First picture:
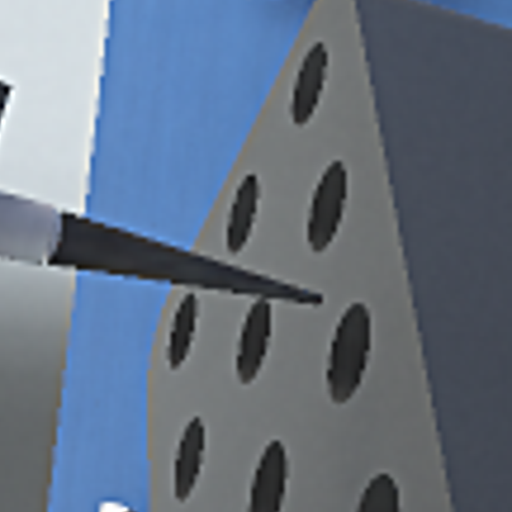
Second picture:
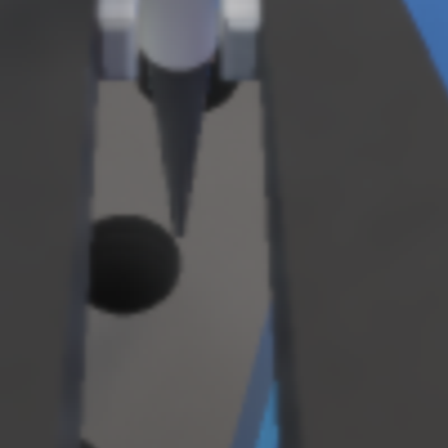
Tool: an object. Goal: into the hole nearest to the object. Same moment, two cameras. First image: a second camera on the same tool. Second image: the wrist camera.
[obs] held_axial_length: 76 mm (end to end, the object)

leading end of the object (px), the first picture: (320, 300)
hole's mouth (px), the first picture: (348, 353)
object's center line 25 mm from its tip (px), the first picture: (60, 238)
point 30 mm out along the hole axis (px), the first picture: (41, 287)
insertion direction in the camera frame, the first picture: [0.90, 0.25, 0.36]
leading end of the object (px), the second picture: (179, 233)
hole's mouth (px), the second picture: (124, 263)
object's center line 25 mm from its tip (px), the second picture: (179, 50)
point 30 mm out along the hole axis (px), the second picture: (114, 57)
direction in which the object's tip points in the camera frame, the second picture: [0.00, 0.65, 0.76]
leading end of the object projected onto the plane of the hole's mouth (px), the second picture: (179, 261)
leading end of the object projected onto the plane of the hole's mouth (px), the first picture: (365, 310)
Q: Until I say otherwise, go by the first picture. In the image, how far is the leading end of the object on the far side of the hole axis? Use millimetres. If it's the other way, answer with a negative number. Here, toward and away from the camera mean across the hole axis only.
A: -2.0
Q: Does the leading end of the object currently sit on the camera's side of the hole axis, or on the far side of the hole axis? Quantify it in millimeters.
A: camera's side, 2.0 mm
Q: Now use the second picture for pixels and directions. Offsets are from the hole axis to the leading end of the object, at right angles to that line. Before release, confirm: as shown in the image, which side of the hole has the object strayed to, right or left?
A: Right
